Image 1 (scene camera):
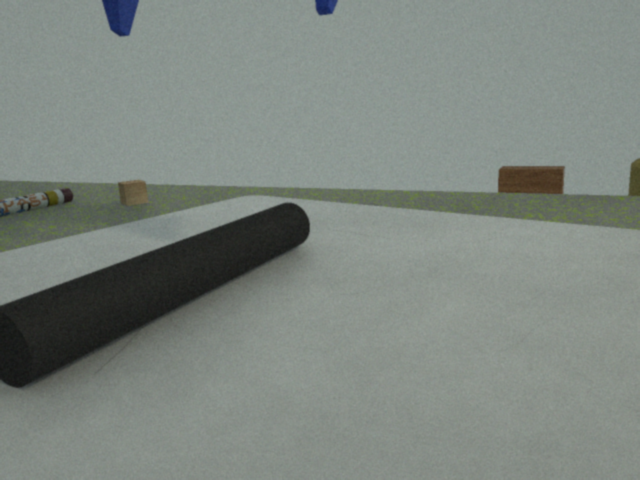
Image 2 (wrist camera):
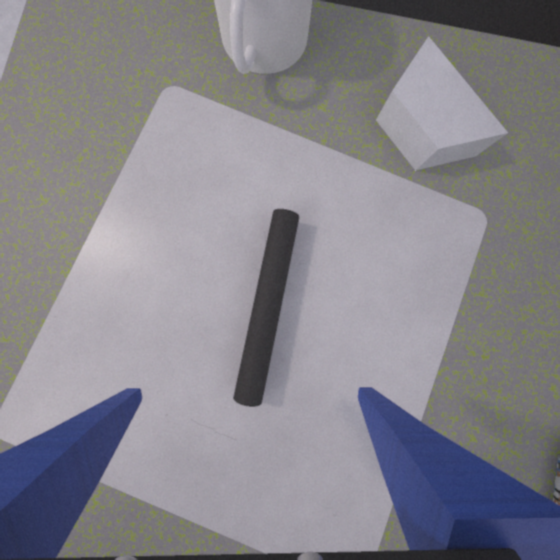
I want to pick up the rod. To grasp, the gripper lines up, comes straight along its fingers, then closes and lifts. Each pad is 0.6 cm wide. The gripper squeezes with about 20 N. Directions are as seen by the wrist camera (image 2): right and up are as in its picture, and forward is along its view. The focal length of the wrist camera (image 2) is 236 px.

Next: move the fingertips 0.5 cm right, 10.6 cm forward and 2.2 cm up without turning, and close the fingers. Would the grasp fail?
No
